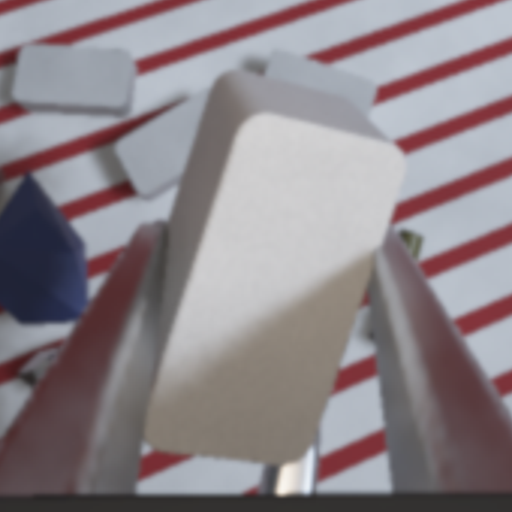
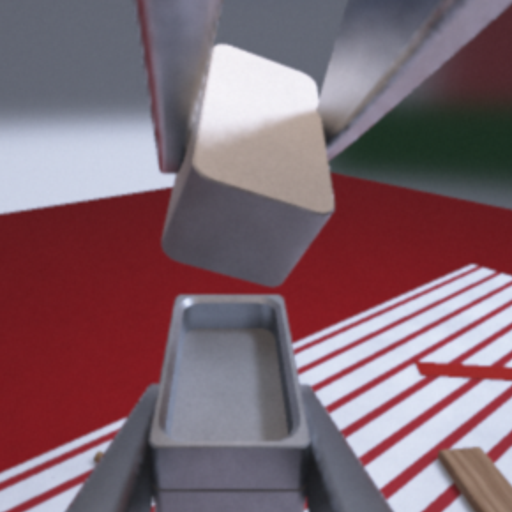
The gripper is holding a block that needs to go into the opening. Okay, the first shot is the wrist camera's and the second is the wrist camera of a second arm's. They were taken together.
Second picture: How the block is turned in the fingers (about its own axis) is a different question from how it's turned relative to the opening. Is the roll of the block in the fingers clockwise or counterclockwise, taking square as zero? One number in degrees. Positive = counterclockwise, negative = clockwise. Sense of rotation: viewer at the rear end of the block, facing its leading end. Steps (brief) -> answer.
Across its leading end, its midline runs from x=175, y=174 to x=281, y=207
Square in the fingers, that would run from x=175, y=186 to x=278, y=194
So it's rolled about 18° clockwise
=> -18

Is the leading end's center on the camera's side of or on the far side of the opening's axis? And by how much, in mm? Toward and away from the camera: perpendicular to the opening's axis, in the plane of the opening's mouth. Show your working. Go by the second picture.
Leading end at x=230, y=191, opening at x=229, y=354
Gap along the axis ≈ 41.0 mm
Pushed straight in, it lands at x=229, y=342
Its miss has a component of 11.4 px away from the camera
Scale that way ≈ 2.57 px/mm
Offset = 11.4 / 2.57 = 4.4 mm
=> Far side, 4.4 mm

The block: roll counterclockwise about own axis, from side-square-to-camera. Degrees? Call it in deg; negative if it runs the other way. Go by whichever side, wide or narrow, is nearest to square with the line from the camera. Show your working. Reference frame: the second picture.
Across its leading end, its midline runs from x=175, y=174 to x=281, y=207
Square to the camera, that would run from x=179, y=166 to x=280, y=215
So it's rolled about 14° counterclockwise
=> +14

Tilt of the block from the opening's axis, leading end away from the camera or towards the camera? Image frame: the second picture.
Away

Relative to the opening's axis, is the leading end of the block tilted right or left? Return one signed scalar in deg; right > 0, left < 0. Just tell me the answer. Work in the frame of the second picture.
-20

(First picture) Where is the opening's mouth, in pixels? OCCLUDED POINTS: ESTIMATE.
x=243, y=244

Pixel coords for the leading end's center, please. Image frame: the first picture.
x=245, y=224

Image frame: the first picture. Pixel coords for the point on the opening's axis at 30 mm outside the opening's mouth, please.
x=239, y=250

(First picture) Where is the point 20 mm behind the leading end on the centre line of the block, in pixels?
x=275, y=293

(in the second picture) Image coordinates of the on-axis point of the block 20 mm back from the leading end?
x=264, y=119

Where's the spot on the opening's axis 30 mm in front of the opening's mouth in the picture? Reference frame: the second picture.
x=229, y=244

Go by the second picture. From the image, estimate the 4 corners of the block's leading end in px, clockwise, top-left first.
x=188, y=114, x=279, y=145, x=284, y=292, x=157, y=257

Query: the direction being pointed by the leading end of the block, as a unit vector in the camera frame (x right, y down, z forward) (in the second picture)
[-0.34, 0.67, 0.66]

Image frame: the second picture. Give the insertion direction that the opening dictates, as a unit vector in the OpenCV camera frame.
[0.00, 0.92, 0.38]

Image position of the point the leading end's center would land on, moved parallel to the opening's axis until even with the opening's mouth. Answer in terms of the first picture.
x=250, y=222
